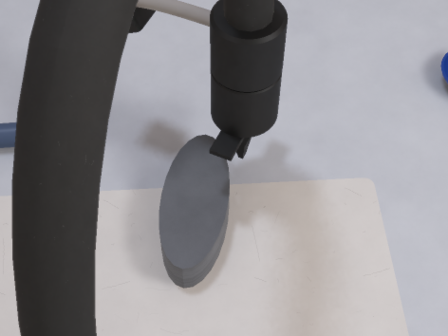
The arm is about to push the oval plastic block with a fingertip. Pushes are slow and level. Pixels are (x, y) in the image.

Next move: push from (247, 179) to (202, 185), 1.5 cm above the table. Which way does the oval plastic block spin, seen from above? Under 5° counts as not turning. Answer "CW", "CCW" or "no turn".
CCW
